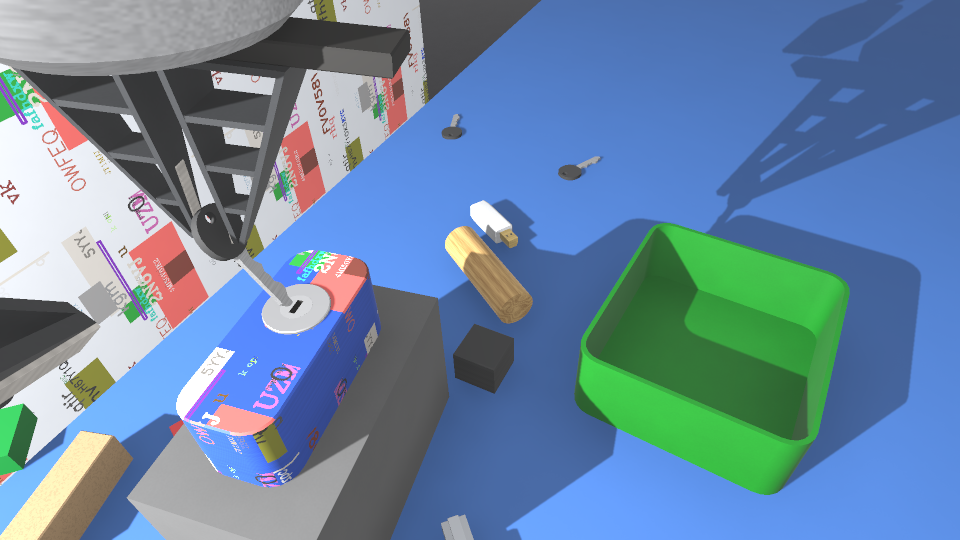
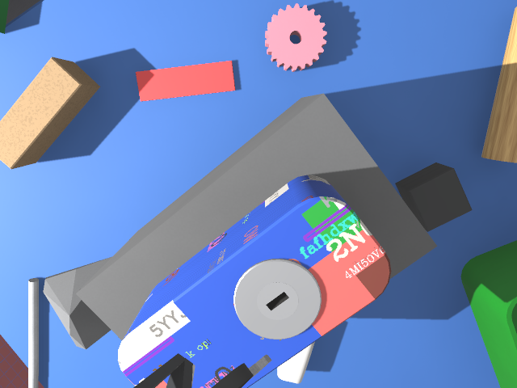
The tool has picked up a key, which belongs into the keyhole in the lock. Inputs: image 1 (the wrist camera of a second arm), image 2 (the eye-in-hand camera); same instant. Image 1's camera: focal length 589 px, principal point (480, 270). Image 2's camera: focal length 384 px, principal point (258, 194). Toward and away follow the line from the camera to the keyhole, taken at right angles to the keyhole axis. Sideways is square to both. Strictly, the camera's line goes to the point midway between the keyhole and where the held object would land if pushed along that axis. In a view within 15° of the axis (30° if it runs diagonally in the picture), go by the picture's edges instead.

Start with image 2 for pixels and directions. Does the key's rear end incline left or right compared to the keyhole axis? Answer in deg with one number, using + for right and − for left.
-17.8

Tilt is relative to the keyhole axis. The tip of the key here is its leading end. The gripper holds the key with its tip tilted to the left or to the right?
The tip is tilted to the right.

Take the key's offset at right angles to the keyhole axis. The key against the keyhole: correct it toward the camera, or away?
toward the camera

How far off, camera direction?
10 mm too far from the camera.

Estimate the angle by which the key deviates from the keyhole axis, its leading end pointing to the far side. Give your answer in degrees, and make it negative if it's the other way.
23.4

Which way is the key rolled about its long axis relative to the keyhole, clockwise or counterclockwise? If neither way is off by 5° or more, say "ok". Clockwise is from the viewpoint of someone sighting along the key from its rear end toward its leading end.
Counterclockwise

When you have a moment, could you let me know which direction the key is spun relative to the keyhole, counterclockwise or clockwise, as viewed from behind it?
Counterclockwise
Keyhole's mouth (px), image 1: (296, 306)
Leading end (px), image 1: (290, 304)
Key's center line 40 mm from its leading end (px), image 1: (208, 219)
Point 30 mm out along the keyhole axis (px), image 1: (275, 247)
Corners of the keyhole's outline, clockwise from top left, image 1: (297, 299), (303, 301), (294, 313), (288, 312)
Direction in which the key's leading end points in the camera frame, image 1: [0.50, 0.71, 0.49]
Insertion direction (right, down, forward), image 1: [0.03, 0.73, 0.68]
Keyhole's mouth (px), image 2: (277, 301)
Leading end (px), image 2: (267, 359)
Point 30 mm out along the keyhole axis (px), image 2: (282, 369)
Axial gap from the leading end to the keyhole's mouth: 12 mm
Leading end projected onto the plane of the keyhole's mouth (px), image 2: (266, 333)
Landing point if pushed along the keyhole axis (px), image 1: (298, 327)

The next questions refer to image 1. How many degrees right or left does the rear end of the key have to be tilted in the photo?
21.7° right.

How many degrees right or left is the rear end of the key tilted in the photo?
21.7° left.
